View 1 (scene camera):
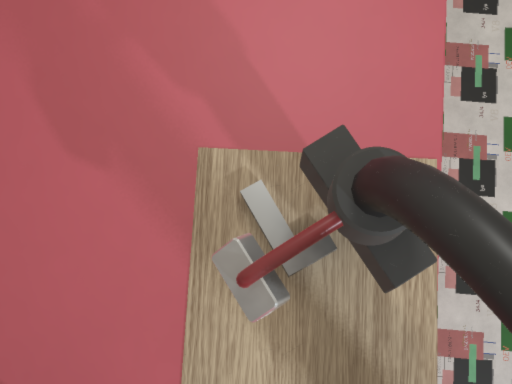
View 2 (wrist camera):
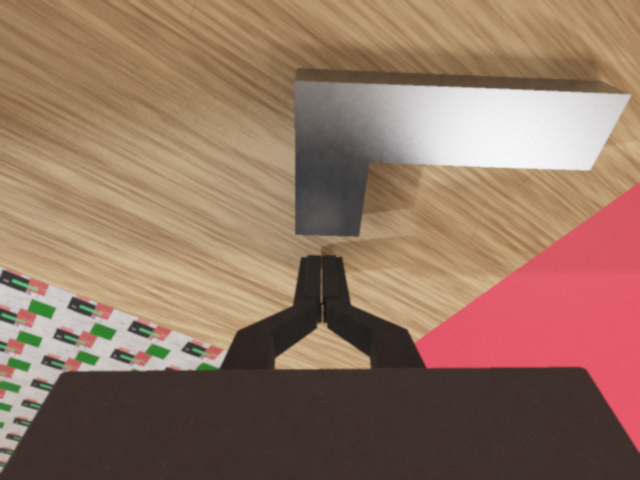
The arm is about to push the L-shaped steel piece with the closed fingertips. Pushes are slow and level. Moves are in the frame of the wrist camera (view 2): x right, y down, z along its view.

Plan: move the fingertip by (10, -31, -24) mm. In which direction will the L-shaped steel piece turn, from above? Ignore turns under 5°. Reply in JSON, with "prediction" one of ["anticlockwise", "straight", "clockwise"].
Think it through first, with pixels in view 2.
The push goes from (321, 268) to (347, 191).
In view 2, it goes mostly up.
The center of mass is at (416, 139).
The push's line passes left of the center of mass.
Pushing up, left of the center of mass, turns it clockwise.
Answer: {"prediction": "clockwise"}
